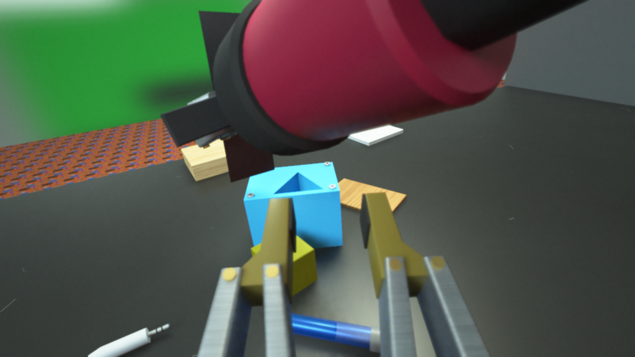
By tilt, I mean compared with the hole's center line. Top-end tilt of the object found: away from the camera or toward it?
The top end is tilted 9.7° away from the camera.

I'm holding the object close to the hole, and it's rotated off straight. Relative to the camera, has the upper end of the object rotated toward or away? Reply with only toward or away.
away

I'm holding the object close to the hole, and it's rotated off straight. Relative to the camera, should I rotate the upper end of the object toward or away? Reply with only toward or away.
toward

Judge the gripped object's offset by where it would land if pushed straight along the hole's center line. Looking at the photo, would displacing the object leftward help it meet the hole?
No

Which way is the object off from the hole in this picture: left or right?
left
